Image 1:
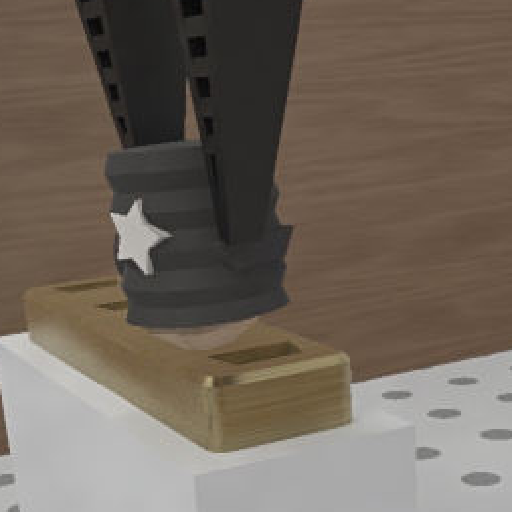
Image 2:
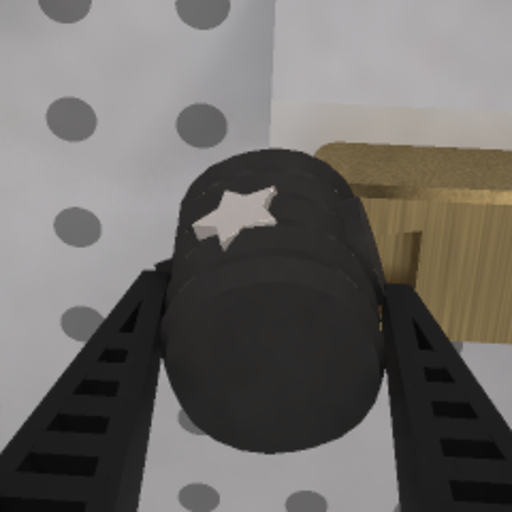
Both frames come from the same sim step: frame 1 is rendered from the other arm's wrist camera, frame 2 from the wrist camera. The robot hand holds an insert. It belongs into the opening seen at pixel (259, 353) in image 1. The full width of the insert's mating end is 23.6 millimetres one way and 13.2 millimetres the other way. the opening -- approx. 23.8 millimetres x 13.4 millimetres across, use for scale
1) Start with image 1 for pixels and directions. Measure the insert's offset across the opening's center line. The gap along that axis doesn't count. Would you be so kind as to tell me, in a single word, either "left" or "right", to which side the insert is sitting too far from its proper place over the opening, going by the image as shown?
left
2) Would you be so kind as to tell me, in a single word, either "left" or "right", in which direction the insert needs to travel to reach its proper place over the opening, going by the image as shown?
right
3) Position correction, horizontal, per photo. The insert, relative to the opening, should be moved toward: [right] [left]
Right
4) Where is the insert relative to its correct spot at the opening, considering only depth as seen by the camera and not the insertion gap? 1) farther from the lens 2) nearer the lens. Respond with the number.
2
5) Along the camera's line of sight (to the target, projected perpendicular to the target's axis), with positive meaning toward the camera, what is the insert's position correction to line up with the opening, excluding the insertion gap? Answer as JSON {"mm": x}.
{"mm": -32.4}
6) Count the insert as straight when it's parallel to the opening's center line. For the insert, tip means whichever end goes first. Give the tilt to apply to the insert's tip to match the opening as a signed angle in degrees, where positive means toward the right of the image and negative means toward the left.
-2°
